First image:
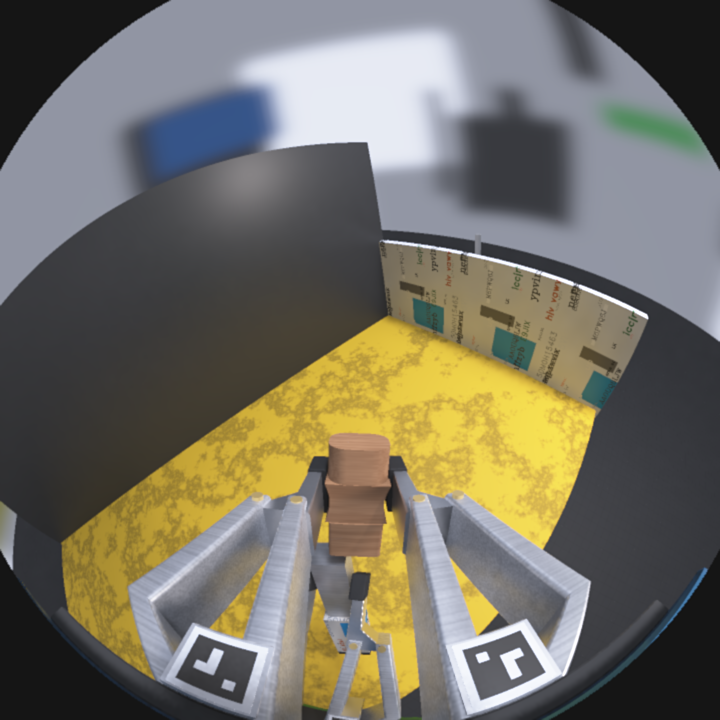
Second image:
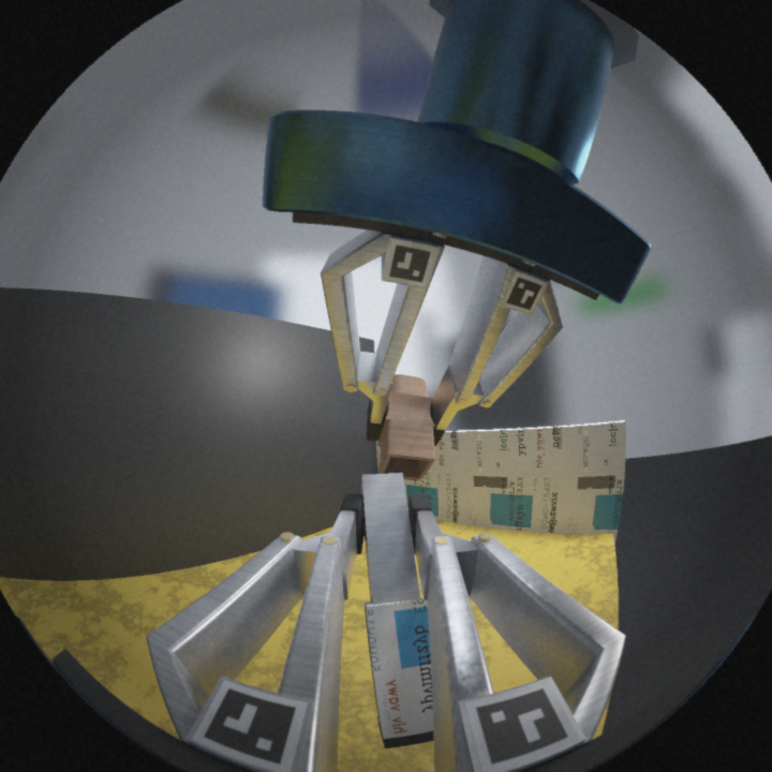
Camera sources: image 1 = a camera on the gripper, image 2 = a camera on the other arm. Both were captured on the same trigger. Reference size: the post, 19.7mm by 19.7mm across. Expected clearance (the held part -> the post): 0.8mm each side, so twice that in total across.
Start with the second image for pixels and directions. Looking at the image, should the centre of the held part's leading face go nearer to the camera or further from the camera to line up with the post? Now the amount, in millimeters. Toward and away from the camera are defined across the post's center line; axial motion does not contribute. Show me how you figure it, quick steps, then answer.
The second image: leading end at [405, 468], post at [380, 481]
The first image: leading end at [354, 541], post at [329, 553]
Let g be the gap along the axis, d the offset away from the second image's camera, and s the offset to the right in the second image
s ≈ 14.2 mm
In the second image it looks 5.9 mm out along the axis: 0.93 g - 0.38 d + 0.02 s = 5.9
In the first image it looks 4.1 mm out along the axis: 0.71 g + 0.61 d - 0.34 s = 4.1
Solving: g = 8.1 mm, d = 5.2 mm
Answer: nearer, 5.2 mm
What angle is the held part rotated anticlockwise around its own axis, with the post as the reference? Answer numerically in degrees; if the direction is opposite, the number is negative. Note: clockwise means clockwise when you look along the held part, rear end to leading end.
4
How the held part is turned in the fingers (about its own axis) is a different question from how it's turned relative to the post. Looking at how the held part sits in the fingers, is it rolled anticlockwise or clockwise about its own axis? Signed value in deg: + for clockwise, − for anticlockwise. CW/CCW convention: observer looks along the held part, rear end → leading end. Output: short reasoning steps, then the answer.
Across its leading end, its midline runs from [382, 465] to [428, 470]
Square in the fingers, that would run from [382, 465] to [428, 470]
So it's rolled about 0°
Answer: 0
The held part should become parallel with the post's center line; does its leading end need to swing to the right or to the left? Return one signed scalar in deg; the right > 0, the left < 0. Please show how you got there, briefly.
Leading end at [405, 468]
50 mm back along its center line: [405, 400]
If it were straight, that would be at [394, 398]
The difference has a component of 10.5 px to the right
At about 1.52 px/mm, that's 10.5 / 1.52 = 6.9 mm
Its rear end leans asin(6.9 / 50) = 8° that way, so its leading end points to the left
Answer: 8
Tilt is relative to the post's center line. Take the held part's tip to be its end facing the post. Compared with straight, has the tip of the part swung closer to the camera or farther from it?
closer
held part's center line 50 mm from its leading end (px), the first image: [358, 464]
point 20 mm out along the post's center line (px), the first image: [323, 528]
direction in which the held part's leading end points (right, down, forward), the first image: [-0.05, 1.00, 0.02]
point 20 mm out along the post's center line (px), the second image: [377, 448]
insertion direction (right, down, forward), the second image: [0.10, 0.73, -0.67]
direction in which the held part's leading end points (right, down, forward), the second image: [-0.04, 0.71, -0.71]
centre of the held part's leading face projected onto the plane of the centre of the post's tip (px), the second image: [408, 481]
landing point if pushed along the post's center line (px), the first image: [356, 550]
